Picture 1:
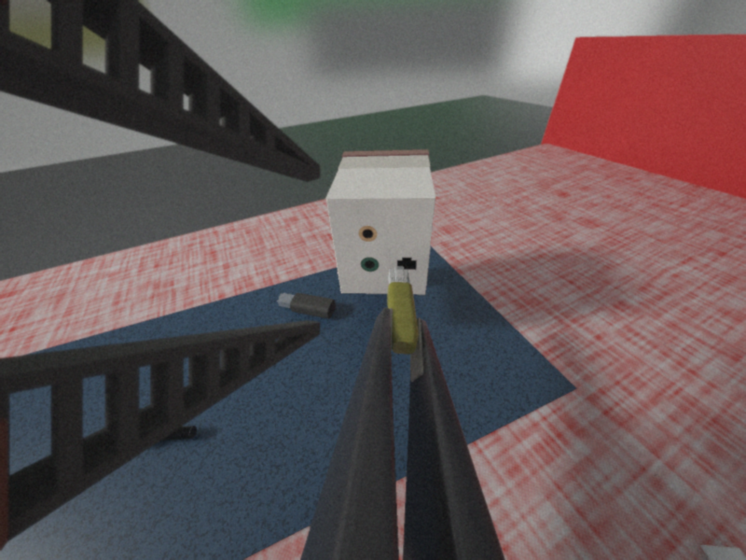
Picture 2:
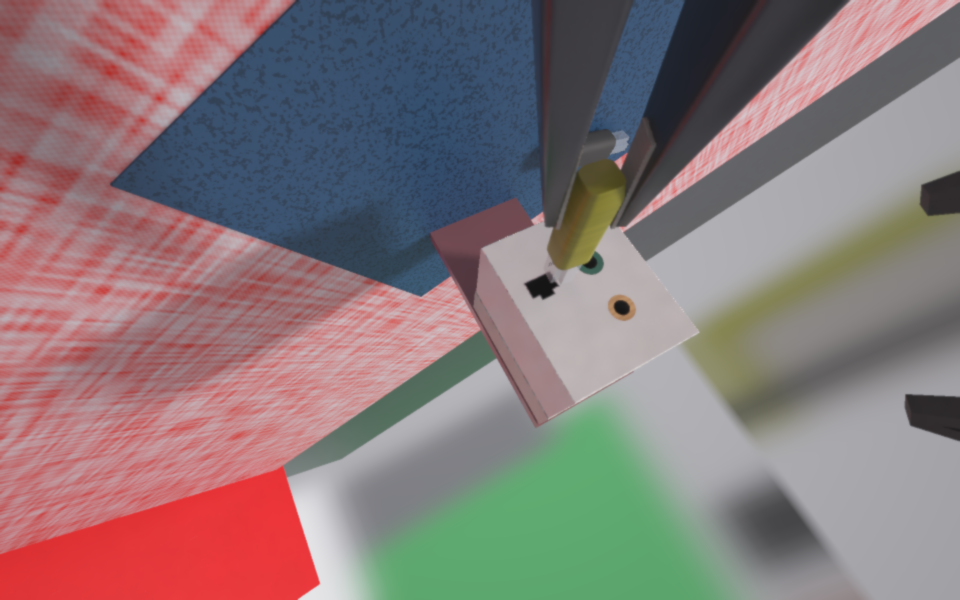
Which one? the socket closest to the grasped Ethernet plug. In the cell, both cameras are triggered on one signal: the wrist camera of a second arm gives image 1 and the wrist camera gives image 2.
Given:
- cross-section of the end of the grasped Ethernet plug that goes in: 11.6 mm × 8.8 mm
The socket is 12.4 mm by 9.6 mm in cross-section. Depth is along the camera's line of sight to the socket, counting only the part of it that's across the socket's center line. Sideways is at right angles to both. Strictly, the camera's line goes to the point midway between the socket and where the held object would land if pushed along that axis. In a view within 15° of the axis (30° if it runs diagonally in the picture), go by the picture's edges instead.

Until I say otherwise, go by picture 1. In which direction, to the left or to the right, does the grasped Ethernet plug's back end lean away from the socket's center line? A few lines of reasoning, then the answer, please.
Tip at (398, 272)
50 mm back along its center line: (403, 337)
If it were straight, that would be at (397, 337)
The difference has a component of 6.0 px to the right
At about 2.03 px/mm, that's 6.0 / 2.03 = 3.0 mm
Its back end leans asin(3.0 / 50) = 3° that way, so its tip points to the left
Final answer: Right

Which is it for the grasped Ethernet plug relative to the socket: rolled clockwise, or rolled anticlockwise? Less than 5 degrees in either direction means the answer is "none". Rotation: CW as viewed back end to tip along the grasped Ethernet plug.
Clockwise

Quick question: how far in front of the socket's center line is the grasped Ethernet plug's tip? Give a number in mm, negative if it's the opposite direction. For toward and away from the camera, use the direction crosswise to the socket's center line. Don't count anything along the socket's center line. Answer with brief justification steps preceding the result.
Picture 1: tip at (398, 272), socket at (406, 264)
Picture 2: tip at (560, 271), socket at (541, 284)
Let g be the gap along the axis, d the offset away from picture 1's camera, and s the offset to the right in picture 1
s ≈ -5.4 mm
In picture 1 it looks 4.8 mm out along the axis: 0.62 g + 0.79 d + 0.02 s = 4.8
In picture 2 it looks 4.4 mm across the axis (right is positive): -0.82 d - 0.57 s = 4.4
Solving: g = 10.0 mm, d = -1.6 mm
Final answer: 1.6
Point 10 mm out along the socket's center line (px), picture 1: (406, 274)
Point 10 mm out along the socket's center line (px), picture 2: (546, 273)
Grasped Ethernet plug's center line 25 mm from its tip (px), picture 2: (574, 238)
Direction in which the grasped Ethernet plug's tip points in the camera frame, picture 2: [0.00, 0.37, 0.93]
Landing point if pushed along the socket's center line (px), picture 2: (554, 282)
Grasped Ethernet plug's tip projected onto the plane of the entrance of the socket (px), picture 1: (398, 263)

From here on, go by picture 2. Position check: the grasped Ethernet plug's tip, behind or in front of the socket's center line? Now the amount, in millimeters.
Behind, 3.6 mm

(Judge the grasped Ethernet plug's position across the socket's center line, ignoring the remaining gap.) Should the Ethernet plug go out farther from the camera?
No
